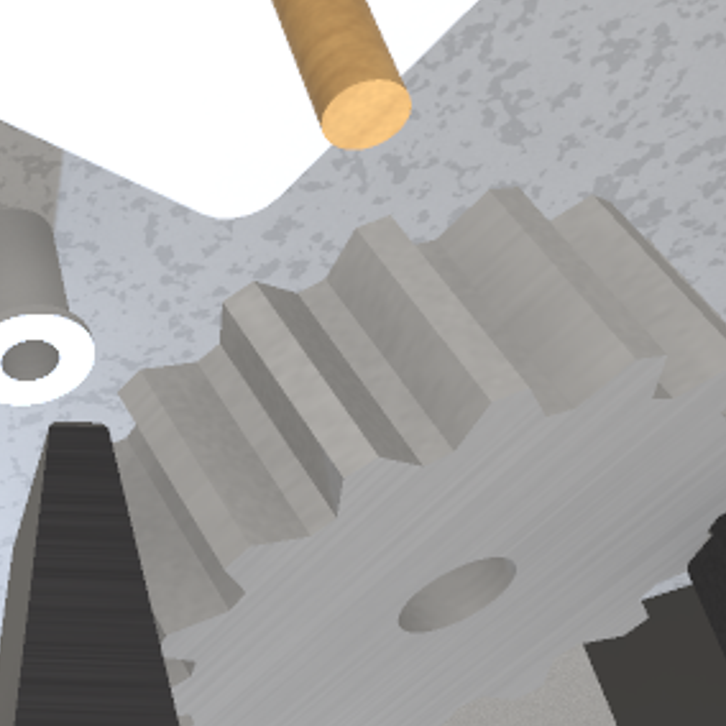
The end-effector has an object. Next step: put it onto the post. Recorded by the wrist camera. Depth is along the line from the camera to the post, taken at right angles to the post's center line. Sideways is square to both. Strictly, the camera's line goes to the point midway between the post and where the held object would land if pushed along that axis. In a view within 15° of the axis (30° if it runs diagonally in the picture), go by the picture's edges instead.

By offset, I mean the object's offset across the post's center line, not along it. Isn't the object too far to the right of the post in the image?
No

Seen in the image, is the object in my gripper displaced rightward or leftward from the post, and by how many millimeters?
Leftward, 11.0 mm

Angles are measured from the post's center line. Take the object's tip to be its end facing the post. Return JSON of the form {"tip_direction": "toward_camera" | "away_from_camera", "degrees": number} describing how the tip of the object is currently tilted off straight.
{"tip_direction": "toward_camera", "degrees": 12}

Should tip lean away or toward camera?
away

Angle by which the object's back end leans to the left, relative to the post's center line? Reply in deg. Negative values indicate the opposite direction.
-13

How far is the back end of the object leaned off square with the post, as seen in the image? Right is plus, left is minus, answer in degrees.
13°
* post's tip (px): x=366, y=115
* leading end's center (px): x=342, y=433
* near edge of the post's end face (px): x=355, y=84
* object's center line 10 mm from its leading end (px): x=407, y=525
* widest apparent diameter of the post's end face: 94 px
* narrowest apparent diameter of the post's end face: 64 px
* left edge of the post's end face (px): x=322, y=132
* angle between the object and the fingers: 17°
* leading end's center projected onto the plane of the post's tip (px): x=236, y=117
